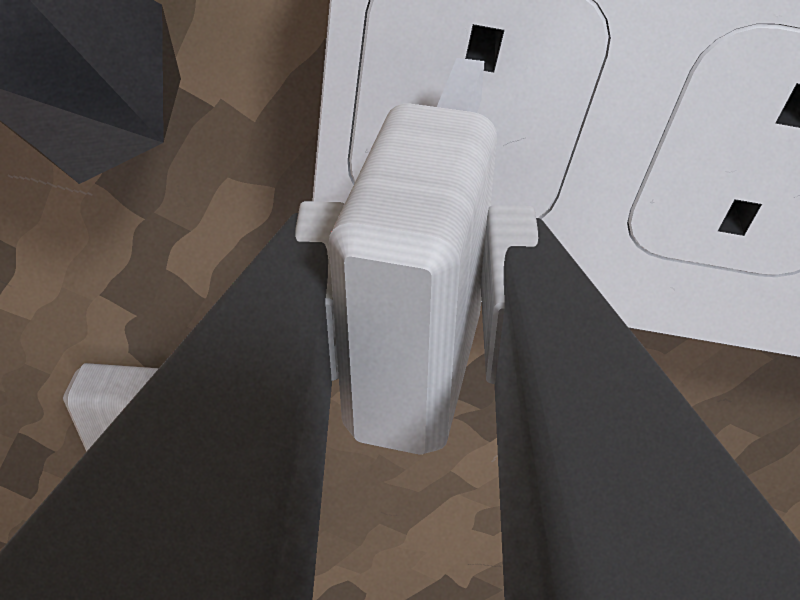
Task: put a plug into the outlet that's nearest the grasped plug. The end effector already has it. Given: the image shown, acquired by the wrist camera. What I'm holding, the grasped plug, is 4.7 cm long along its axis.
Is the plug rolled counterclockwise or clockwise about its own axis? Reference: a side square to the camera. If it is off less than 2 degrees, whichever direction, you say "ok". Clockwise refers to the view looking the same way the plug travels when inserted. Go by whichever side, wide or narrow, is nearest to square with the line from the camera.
Counterclockwise

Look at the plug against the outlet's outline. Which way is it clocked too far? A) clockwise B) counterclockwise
B

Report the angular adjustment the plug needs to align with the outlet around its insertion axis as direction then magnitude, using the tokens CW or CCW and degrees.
CW 8

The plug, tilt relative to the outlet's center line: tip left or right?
Right

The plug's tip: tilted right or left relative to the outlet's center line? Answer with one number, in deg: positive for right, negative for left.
8

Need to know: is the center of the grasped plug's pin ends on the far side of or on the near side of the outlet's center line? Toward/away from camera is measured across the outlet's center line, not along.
Far side

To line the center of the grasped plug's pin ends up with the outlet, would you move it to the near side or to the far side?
Near side

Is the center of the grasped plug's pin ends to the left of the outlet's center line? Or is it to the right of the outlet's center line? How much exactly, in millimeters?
0.2 mm left

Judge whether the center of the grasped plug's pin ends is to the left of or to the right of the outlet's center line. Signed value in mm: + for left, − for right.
0.2
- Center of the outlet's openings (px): [469, 111]
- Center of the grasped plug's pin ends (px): [465, 141]
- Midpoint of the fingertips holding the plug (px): [416, 243]
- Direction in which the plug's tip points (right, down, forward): [0.24, -0.68, 0.69]
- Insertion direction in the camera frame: [0.10, -0.70, 0.71]
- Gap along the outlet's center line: 6.8 mm
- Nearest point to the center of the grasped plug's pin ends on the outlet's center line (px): [467, 135]
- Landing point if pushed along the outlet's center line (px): [467, 118]
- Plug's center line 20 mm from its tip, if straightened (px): [459, 223]
